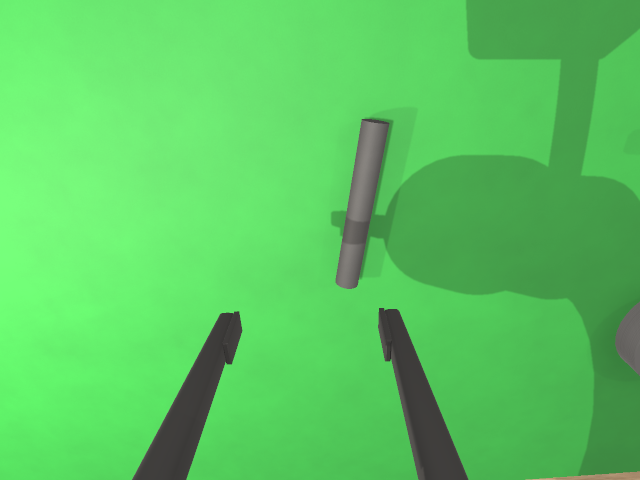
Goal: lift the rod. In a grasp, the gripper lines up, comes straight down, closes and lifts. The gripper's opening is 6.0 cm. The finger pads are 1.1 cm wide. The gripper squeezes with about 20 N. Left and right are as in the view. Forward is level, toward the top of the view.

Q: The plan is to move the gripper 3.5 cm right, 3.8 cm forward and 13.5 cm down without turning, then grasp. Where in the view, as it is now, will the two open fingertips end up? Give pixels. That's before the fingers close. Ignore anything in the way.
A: [323, 162] and [405, 159]

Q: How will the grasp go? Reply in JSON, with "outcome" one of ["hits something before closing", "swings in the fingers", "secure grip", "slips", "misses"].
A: {"outcome": "secure grip"}

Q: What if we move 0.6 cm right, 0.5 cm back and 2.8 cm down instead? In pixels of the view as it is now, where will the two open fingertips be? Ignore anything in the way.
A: [264, 293] and [381, 290]

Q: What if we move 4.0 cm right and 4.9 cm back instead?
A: [329, 400] and [451, 398]
